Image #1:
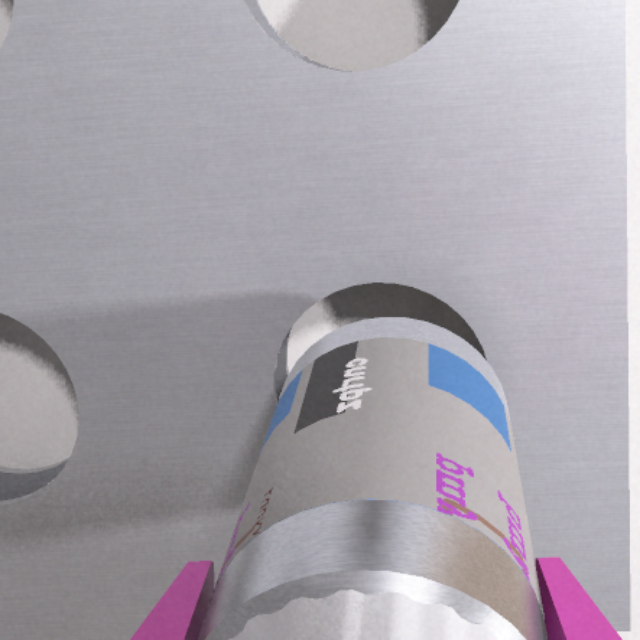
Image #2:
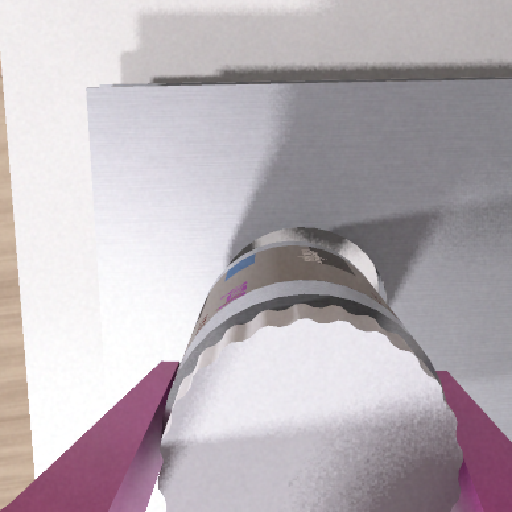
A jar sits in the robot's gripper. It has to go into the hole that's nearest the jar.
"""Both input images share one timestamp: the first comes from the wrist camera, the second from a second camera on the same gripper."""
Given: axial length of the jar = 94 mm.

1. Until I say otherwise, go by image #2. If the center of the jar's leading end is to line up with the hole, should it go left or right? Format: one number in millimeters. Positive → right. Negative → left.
3.0

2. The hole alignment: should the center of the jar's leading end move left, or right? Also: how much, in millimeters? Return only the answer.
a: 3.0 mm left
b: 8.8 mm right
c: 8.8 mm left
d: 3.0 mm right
d
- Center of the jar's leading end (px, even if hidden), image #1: (393, 419)
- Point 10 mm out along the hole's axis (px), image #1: (379, 404)

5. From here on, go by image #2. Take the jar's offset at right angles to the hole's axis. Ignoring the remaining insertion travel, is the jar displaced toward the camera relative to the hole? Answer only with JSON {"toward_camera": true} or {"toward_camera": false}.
{"toward_camera": true}

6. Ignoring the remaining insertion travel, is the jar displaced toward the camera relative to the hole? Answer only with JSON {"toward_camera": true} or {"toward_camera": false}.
{"toward_camera": true}
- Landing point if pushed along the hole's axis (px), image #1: (396, 391)
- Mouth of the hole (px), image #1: (381, 388)
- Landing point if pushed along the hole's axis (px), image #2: (289, 310)
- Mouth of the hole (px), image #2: (301, 312)
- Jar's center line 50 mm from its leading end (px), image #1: (381, 574)

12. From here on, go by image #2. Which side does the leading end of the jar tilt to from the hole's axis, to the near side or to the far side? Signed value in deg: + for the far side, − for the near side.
6
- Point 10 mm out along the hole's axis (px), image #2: (302, 324)
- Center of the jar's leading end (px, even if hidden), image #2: (291, 330)
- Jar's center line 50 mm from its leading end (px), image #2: (299, 385)

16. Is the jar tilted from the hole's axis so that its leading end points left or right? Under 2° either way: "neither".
neither

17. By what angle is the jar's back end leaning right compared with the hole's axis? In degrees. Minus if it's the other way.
1
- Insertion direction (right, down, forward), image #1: [0.04, -0.23, 0.97]

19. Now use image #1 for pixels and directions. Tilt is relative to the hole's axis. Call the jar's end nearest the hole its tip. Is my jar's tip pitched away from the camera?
No.

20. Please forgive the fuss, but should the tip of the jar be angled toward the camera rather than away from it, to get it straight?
No

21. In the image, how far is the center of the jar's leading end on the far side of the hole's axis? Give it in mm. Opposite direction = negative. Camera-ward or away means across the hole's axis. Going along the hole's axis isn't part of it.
0.2
